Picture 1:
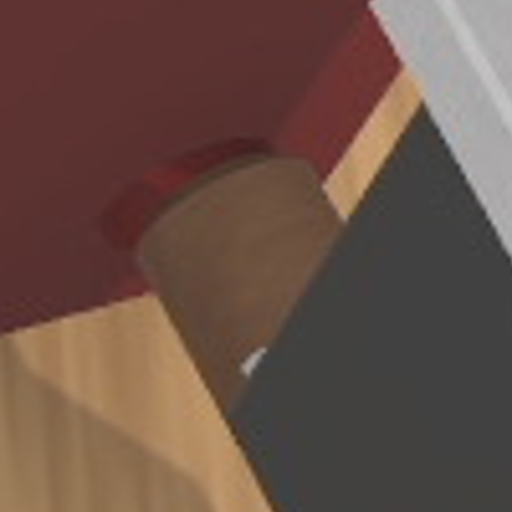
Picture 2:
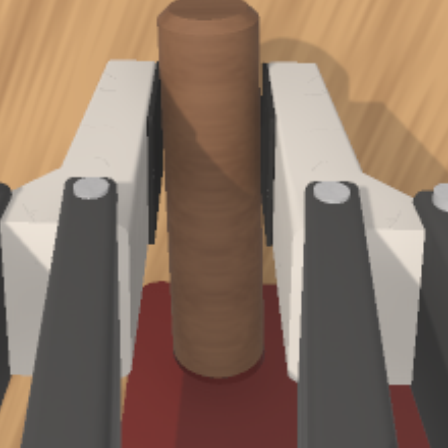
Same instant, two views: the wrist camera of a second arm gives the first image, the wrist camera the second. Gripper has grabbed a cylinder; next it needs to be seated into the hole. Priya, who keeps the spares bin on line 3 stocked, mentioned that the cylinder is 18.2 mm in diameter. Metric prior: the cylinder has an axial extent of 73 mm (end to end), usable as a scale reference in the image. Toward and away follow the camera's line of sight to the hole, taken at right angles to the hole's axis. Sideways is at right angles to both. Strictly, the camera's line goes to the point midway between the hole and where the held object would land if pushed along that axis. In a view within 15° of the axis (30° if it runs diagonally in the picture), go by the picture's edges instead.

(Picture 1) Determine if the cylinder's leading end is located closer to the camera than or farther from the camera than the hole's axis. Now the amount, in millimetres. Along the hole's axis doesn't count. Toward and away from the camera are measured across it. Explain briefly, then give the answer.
Picture 1: tip at (214, 197), hole at (186, 194)
Picture 2: tip at (218, 351), hole at (219, 349)
Let g be the gap along the axis, d the offset away from picture 1's camera, and s the offset to the right in picture 1
s ≈ 2.2 mm
In picture 1 it looks 1.5 mm out along the axis: 0.93 g + 0.37 d = 1.5
In picture 2 it looks -0.1 mm across the axis (right is positive): -0.5 d - 0.86 s = -0.1
Solving: g = 3.0 mm, d = -3.6 mm
Answer: closer, 3.6 mm

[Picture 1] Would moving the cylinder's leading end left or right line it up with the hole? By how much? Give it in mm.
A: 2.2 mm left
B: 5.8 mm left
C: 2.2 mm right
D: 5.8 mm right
A

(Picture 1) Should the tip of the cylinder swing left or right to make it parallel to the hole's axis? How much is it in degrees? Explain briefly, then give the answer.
Tip at (214, 197)
10 mm back along its center line: (262, 284)
If it were straight, that would be at (259, 285)
The difference has a component of 3.7 px right
At about 11.01 px/mm, that's 3.7 / 11.01 = 0.3 mm
Its rear end leans asin(0.3 / 10) = 2° that way, so its tip points left
Answer: right, 2 degrees
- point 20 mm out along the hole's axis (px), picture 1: (275, 369)
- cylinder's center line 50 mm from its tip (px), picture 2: (211, 126)
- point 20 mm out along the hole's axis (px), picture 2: (220, 266)
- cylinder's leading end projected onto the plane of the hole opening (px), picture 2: (218, 364)
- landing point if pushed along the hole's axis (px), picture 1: (200, 171)
